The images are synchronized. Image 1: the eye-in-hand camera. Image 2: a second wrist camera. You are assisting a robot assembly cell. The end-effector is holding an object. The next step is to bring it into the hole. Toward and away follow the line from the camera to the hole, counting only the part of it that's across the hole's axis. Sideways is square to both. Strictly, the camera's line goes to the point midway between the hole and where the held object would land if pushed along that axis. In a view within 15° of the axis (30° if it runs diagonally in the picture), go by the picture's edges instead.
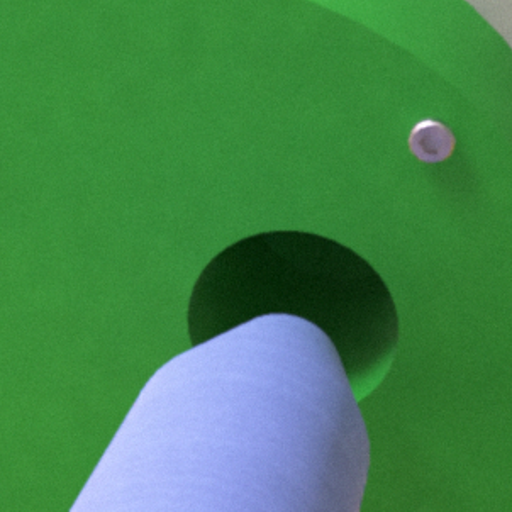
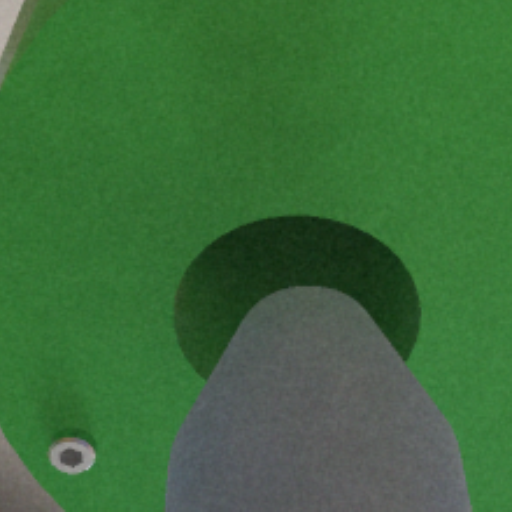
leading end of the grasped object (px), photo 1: [282, 366]
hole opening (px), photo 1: [292, 326]
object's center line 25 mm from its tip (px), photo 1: [235, 483]
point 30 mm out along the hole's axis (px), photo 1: [243, 461]
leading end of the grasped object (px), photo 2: [307, 340]
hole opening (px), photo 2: [296, 318]
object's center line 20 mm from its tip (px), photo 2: [315, 487]
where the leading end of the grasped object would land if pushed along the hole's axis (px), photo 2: [305, 303]
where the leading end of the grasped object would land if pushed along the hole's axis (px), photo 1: [291, 341]
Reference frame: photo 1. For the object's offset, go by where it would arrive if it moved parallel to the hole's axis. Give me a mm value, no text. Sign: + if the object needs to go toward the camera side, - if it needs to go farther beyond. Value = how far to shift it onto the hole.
2.5
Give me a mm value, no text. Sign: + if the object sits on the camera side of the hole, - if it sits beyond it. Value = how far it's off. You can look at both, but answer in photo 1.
-2.5
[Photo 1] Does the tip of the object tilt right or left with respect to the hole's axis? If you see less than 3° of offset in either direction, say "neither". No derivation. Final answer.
neither
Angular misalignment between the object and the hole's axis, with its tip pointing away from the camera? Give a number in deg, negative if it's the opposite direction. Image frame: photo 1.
0.4
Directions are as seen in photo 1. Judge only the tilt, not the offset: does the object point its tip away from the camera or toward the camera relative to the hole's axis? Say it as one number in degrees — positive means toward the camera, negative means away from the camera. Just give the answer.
-0.4
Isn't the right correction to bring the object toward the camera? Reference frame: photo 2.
No
